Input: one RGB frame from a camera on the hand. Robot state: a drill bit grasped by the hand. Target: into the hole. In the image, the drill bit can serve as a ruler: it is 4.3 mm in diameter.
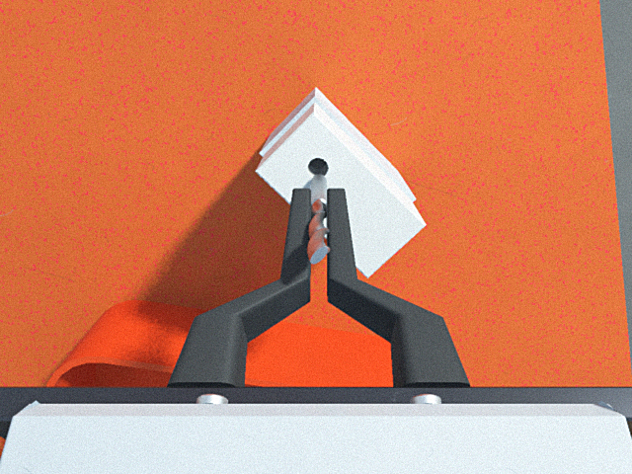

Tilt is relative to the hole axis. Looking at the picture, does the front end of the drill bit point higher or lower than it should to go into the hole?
higher
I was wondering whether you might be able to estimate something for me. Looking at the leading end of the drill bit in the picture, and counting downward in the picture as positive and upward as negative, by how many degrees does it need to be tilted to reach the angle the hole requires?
+2°
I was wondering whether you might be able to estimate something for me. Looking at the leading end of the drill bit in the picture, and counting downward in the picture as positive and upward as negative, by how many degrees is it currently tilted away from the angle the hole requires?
-2°
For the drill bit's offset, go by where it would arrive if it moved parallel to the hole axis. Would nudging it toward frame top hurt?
No
